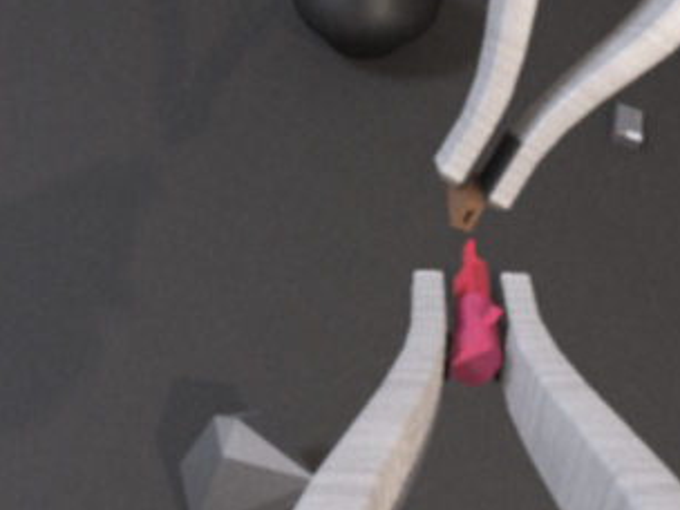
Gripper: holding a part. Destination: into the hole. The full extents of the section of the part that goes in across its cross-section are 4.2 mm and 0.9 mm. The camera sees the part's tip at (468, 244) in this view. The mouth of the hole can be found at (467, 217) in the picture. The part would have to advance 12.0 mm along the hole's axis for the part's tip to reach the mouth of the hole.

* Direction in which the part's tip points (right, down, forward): [0.06, -0.55, 0.83]
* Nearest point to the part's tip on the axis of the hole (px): (471, 238)
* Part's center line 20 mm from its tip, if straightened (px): (473, 287)
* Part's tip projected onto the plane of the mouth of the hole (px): (464, 222)
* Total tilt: 2 degrees
